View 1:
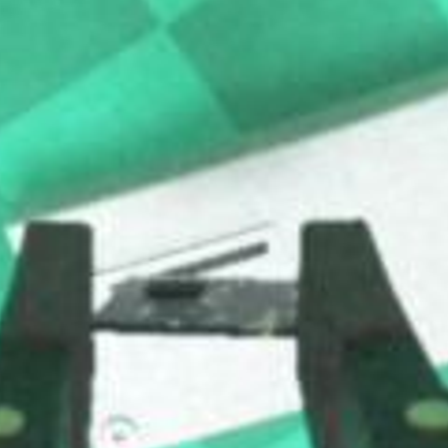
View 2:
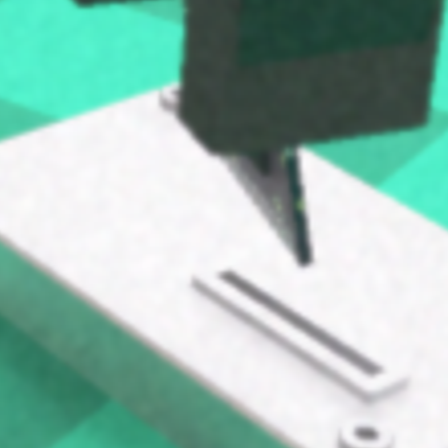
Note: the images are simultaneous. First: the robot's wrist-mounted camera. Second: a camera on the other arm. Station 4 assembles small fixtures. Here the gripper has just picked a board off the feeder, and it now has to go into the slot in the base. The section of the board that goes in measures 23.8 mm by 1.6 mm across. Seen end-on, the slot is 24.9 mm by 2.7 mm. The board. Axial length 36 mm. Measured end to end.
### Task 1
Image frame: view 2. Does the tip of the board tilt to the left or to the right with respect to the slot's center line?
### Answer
right
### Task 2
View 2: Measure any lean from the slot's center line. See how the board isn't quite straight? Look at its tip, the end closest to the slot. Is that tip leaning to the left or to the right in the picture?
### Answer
Right
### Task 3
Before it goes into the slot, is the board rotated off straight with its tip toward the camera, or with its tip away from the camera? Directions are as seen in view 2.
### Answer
It's rotated with its tip away from the camera.
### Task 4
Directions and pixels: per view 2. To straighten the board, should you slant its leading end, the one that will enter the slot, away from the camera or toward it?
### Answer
toward
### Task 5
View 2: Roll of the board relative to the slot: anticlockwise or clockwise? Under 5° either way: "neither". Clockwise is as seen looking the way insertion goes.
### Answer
clockwise
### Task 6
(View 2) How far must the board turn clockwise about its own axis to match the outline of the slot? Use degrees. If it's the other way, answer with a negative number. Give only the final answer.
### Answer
-18
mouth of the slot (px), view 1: (189,270)
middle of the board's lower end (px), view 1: (213,281)
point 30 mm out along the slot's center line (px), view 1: (195,363)
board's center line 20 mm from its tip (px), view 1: (202,306)
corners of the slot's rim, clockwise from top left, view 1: (107,284), (266,238), (271,254), (113,299)
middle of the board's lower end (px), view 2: (258,201)
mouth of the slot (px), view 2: (297,321)
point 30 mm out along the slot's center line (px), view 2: (326,73)
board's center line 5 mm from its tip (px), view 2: (252,166)
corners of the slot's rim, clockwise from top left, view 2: (212,274), (229,267), (389,370), (370,378)
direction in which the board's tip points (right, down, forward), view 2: [0.23, 0.73, 0.65]
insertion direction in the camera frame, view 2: [0.00, 0.86, 0.51]
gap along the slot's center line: 14.1 mm
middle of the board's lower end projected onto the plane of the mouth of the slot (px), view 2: (246,313)
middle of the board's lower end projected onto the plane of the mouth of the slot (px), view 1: (209,242)
